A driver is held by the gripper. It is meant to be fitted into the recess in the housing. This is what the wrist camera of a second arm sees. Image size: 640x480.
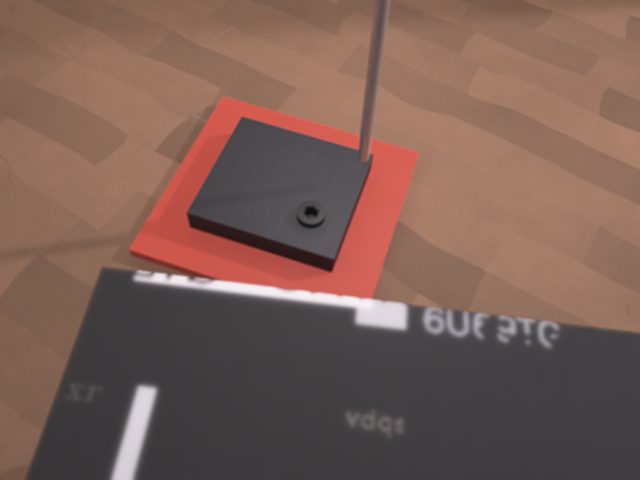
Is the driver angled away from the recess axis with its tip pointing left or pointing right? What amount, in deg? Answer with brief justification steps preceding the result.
Tip at (363, 158)
30 mm back along its center line: (374, 69)
If it were straight, that would be at (377, 74)
The difference has a component of 4.2 px left
At about 4.29 px/mm, that's 4.2 / 4.29 = 1.0 mm
Its top leans asin(1.0 / 30) = 2° that way, so its tip points right
So: 2 degrees right

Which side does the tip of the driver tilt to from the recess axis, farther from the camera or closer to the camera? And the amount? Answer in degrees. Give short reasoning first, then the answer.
If it were straight, the driver would be seen about 41° from end-on
It's seen about 44° from end-on
Its top leans 44 - 41 = 3° farther from the camera, so its tip points closer to the camera
So: 3 degrees closer

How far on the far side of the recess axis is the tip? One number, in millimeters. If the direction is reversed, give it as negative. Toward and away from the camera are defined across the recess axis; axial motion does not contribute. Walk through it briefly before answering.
Tip at (363, 158), recess at (311, 211)
Gap along the axis ≈ 7.5 mm
Pushed straight in, it lands at (360, 175)
Its miss has a component of 42.0 px farther from the camera
Scale that way ≈ 2.85 px/mm
Offset = 42.0 / 2.85 = 14.7 mm
So: 14.7

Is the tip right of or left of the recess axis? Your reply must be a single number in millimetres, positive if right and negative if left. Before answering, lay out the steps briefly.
Tip at (363, 158), recess at (311, 211)
Gap along the axis ≈ 7.5 mm
Pushed straight in, it lands at (360, 175)
Its miss has a component of 44.1 px right
Scale that way ≈ 3.57 px/mm
Offset = 44.1 / 3.57 = 12.4 mm
So: 12.4
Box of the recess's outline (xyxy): [304, 206, 317, 217]
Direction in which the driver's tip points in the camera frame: [-0.03, 0.58, 0.81]
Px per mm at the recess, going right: 3.7
